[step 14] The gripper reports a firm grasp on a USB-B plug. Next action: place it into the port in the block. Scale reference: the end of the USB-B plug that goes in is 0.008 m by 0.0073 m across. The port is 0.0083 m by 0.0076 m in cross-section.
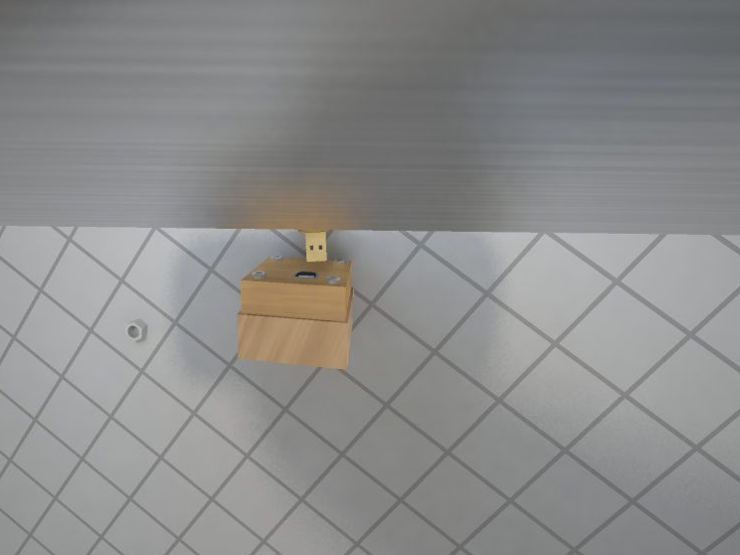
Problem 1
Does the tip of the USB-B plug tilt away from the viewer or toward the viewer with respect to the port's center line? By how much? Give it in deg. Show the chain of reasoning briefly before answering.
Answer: If it were straight, the USB-B plug would be seen about 75° from end-on
It's seen about 84° from end-on
Its back end leans 84 - 75 = 9° away from the viewer, so its tip points toward the viewer
Answer: Toward, 9 degrees
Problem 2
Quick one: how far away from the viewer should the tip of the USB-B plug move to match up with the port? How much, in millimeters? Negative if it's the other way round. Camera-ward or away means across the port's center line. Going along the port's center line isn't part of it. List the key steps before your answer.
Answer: Tip at [316, 260], port at [306, 274]
Gap along the axis ≈ 6.2 mm
Pushed straight in, it lands at [316, 275]
Its miss has a component of 0.8 px toward the viewer
Scale that way ≈ 0.72 px/mm
Offset = 0.8 / 0.72 = 1.1 mm
Answer: +1.1
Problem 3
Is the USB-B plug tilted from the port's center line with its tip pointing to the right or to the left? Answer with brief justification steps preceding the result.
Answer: Tip at [316, 260]
10 mm back along its center line: [315, 236]
If it were straight, that would be at [317, 236]
The difference has a component of 1.5 px to the left
At about 2.47 px/mm, that's 1.5 / 2.47 = 0.6 mm
Its back end leans asin(0.6 / 10) = 3° that way, so its tip points to the right
Answer: Right
